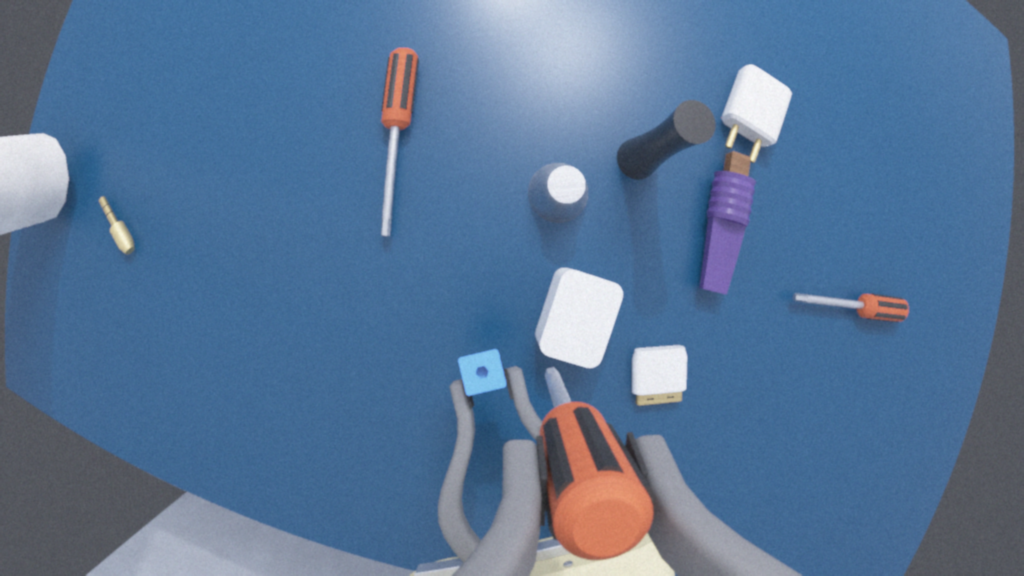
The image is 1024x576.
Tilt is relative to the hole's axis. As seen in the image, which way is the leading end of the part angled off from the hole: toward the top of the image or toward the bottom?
top
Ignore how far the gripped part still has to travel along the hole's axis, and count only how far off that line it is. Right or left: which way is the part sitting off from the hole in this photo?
right
